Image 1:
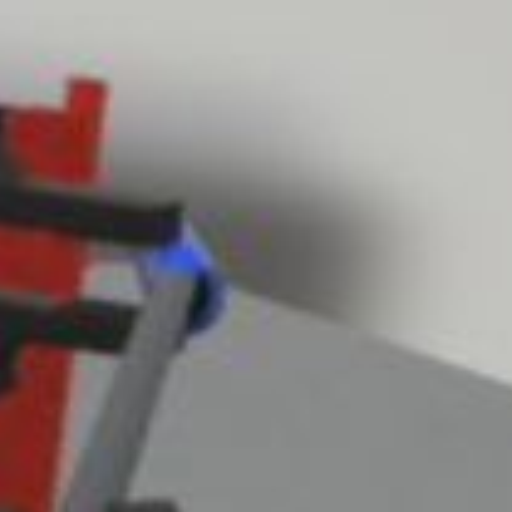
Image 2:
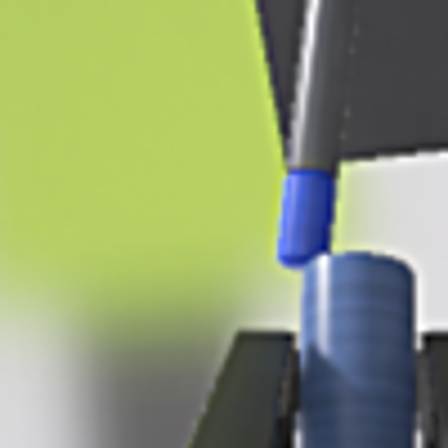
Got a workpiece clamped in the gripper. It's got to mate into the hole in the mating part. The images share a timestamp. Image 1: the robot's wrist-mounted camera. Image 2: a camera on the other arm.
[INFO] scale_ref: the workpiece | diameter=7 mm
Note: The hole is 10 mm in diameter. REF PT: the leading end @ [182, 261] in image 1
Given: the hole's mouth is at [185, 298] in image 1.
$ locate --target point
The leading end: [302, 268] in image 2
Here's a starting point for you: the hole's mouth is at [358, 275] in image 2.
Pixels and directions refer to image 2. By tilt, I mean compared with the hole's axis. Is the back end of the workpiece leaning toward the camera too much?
Yes

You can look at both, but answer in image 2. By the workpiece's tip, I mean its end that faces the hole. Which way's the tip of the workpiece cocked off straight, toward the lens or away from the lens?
Away

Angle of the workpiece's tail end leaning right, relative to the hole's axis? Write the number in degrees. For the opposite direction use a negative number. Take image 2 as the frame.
5
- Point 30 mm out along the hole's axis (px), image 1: [204, 344]
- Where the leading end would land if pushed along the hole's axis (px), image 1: [181, 260]
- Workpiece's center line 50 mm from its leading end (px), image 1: [143, 367]
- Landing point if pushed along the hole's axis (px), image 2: [302, 273]
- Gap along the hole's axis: 1 mm

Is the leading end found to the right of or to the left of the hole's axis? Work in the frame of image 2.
Left

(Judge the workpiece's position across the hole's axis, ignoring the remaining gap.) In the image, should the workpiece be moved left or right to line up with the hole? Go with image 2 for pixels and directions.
Right
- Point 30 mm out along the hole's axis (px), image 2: [359, 78]
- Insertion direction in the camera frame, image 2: [0.00, 0.93, -0.37]

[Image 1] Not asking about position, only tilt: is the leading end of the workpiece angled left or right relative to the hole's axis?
Right

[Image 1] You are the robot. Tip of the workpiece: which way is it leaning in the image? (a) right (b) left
a
